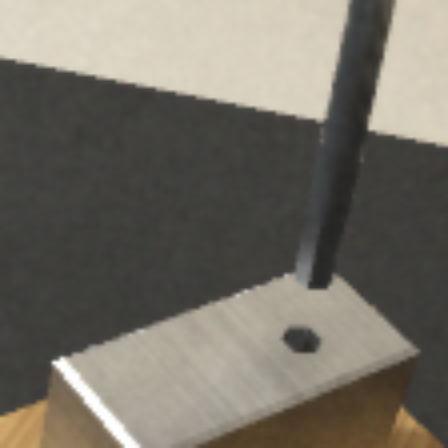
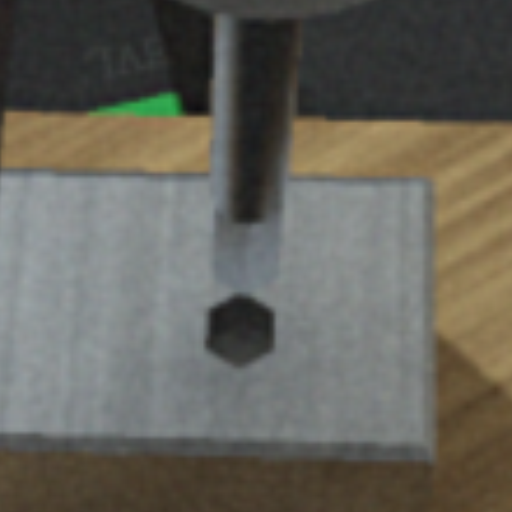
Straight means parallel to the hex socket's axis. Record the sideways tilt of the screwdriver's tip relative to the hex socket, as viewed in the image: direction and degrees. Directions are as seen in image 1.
Right, 3°
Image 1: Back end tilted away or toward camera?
away
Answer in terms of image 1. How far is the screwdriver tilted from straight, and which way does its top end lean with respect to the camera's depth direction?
6 degrees, top end away from the camera
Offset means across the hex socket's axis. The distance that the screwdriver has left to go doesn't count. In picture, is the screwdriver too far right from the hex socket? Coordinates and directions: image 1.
No
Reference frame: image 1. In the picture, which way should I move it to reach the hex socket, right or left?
right
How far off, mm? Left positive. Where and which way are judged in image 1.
0.8 mm
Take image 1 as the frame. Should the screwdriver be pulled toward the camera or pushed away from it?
pulled
